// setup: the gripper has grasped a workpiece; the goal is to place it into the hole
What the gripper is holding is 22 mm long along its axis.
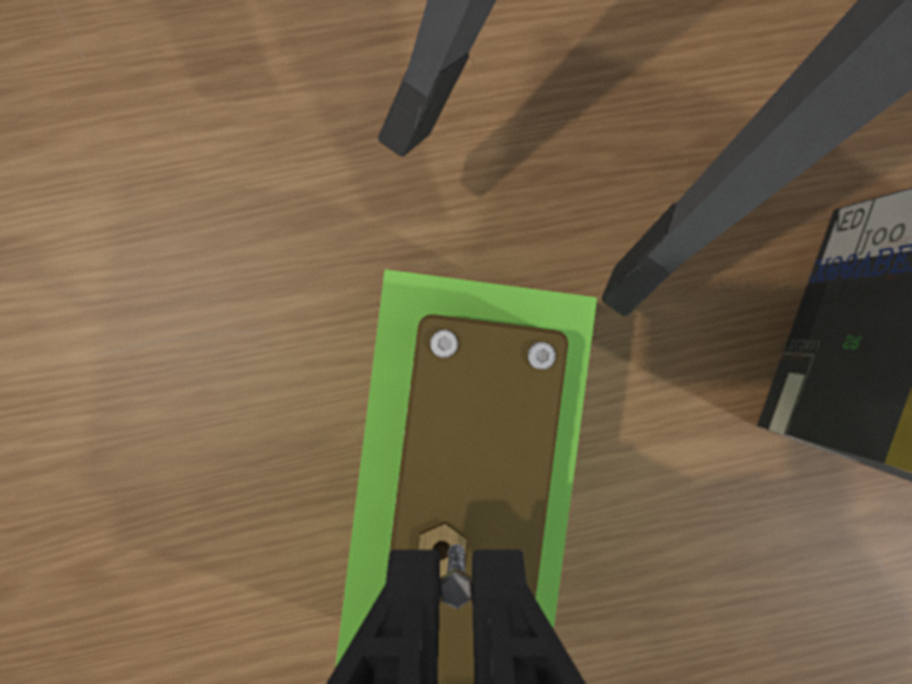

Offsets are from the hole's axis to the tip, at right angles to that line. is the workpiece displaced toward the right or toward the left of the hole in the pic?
toward the right

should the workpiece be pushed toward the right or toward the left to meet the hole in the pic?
toward the left

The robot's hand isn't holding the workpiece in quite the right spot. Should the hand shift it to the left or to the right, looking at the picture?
It should shift it to the left.

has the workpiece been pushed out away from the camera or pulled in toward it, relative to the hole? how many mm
pulled in toward the camera, 2.4 mm

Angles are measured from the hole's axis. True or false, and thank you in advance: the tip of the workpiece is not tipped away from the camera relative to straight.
False

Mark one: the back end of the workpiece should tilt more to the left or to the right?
right

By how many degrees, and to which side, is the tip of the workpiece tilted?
3.2° to the right
